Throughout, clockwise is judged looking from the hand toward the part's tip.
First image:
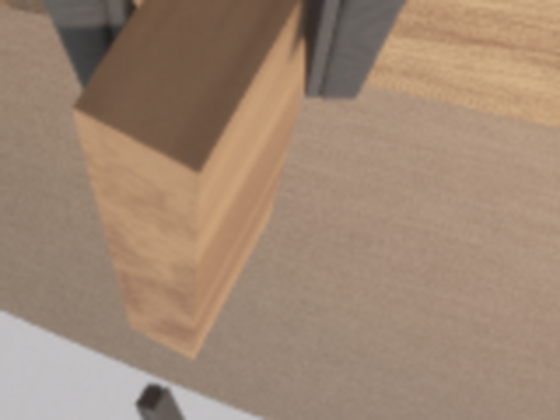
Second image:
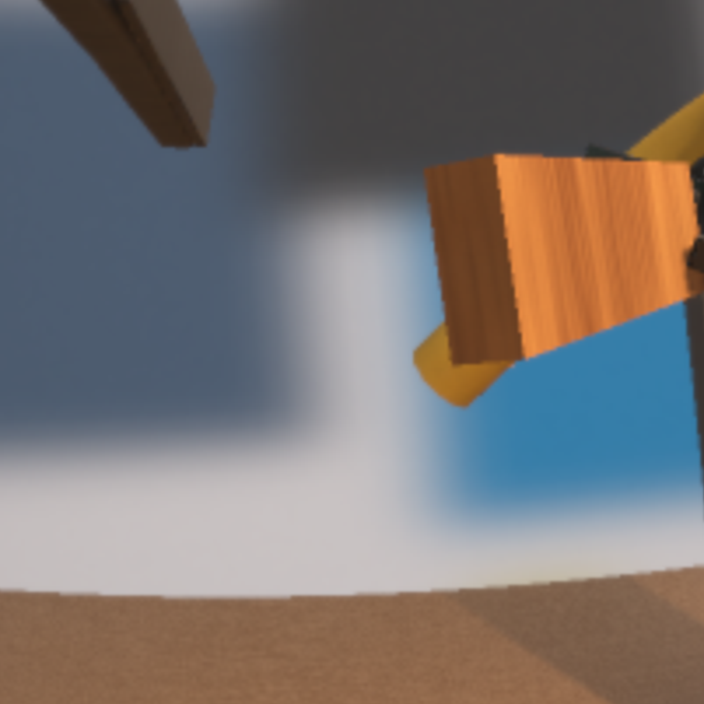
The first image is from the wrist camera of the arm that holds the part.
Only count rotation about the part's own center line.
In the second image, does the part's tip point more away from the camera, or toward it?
Toward
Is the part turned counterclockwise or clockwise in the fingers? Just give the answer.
Clockwise
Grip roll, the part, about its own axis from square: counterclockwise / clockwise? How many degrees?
Clockwise, 27°
